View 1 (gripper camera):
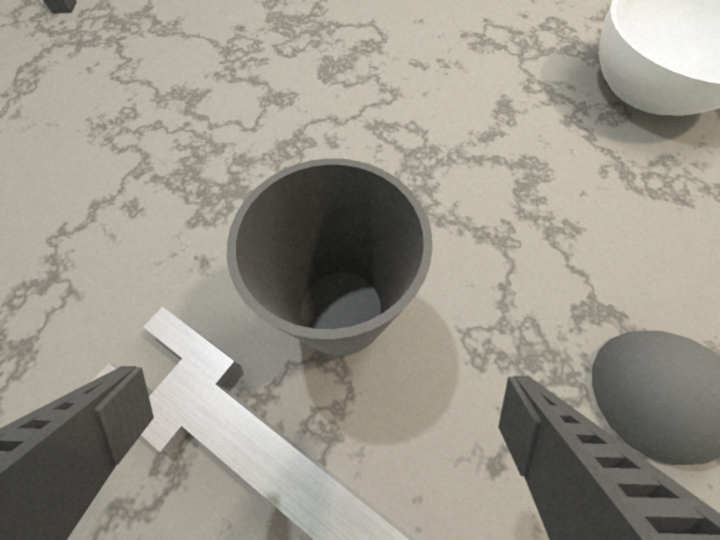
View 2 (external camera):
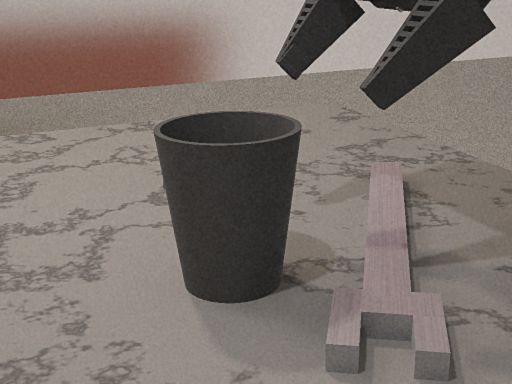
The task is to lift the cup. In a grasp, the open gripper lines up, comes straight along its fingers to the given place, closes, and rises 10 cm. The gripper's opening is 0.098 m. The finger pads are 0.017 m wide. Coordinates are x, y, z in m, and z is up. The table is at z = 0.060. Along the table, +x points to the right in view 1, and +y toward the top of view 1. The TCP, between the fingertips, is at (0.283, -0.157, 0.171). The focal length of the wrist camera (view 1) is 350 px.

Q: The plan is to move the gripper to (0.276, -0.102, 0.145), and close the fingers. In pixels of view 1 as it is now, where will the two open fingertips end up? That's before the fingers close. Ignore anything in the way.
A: (200, 256) and (438, 261)

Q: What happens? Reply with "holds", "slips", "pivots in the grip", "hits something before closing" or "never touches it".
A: holds

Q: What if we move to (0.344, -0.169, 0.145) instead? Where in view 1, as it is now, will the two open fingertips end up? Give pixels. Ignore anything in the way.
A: (366, 436) and (663, 444)

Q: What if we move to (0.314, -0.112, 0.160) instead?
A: (282, 263) and (554, 269)

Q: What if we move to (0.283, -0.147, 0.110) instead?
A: (229, 382) and (447, 387)
